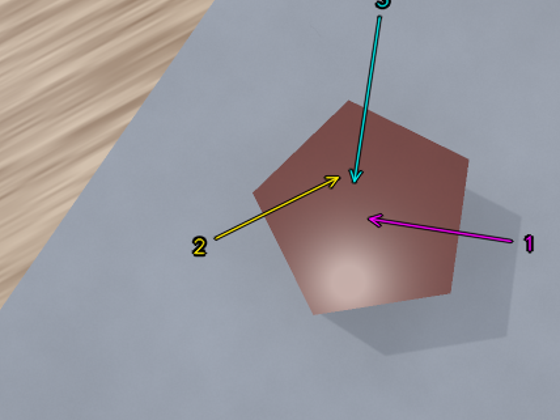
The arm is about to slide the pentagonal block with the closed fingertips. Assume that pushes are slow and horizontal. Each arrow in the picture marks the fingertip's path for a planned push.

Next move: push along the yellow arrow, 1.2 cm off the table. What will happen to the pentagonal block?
It slides, and turns clockwise by about 25° (seen from above).
